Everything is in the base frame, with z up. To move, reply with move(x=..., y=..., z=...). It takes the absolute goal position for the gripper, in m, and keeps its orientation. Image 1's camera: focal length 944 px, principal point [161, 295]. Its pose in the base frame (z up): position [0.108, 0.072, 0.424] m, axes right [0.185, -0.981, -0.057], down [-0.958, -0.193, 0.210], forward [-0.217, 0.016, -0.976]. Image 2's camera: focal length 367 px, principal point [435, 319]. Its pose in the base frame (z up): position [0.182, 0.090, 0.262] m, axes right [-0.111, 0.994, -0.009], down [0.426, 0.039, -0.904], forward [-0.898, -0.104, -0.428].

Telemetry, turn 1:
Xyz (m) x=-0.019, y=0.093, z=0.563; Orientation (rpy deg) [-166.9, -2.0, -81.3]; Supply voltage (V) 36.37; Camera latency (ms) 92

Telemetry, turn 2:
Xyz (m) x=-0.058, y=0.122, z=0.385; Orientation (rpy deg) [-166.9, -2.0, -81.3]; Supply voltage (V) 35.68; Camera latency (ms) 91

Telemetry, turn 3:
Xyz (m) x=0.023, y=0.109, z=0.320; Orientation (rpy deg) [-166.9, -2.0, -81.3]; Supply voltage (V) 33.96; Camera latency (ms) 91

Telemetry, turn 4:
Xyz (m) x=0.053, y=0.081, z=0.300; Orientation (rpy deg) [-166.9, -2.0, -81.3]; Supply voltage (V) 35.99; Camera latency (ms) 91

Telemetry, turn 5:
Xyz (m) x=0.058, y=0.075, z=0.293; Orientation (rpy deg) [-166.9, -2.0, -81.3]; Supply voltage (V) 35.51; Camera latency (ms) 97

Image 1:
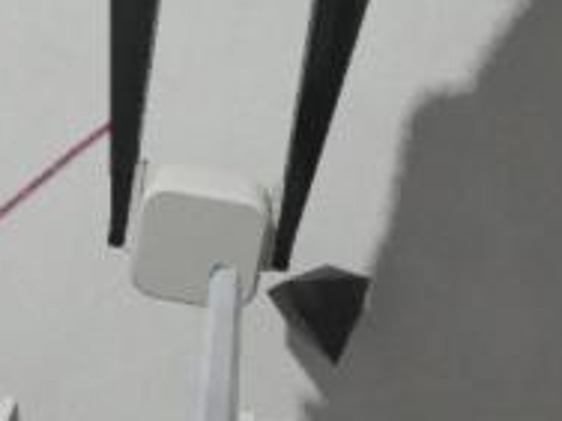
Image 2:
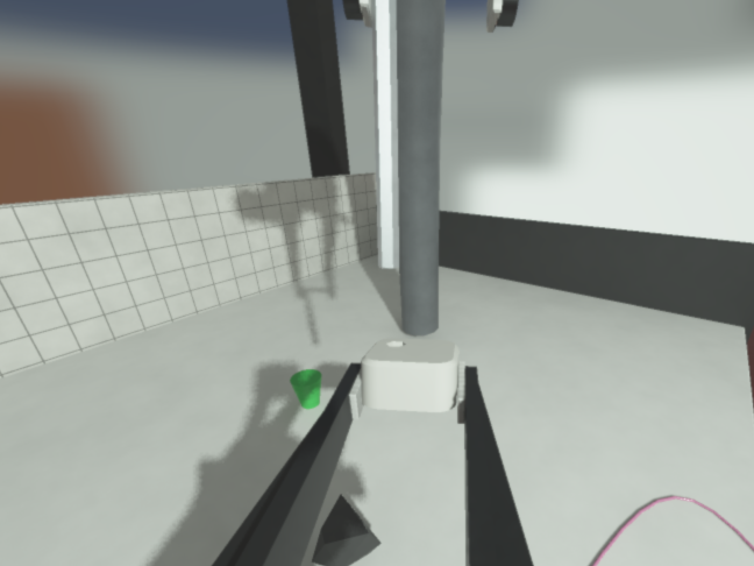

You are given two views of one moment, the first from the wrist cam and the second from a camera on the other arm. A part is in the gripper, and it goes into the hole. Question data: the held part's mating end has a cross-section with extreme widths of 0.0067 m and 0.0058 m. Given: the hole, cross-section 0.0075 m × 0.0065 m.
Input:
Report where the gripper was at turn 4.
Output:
x=0.053, y=0.081, z=0.300
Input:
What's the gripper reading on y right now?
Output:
0.075 m
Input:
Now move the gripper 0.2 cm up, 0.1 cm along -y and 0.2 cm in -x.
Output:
move(x=0.056, y=0.074, z=0.295)
